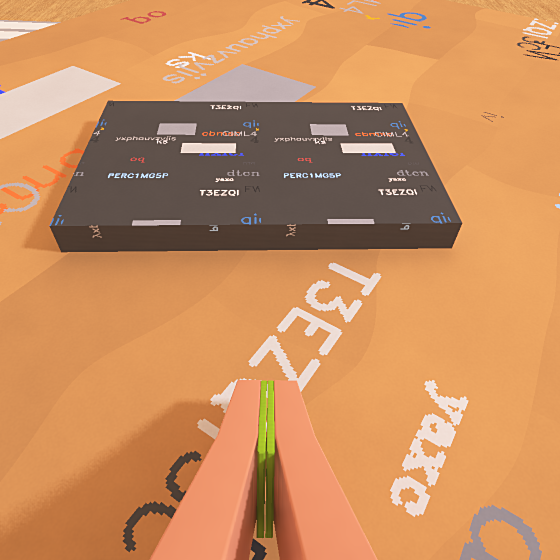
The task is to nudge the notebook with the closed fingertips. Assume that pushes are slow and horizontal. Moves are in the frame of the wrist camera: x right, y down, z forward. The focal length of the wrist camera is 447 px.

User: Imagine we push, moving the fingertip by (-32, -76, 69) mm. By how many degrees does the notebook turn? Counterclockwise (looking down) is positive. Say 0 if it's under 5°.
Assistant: -20

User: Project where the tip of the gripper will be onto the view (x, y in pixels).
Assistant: (193, 176)

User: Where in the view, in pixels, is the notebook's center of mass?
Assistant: (259, 165)
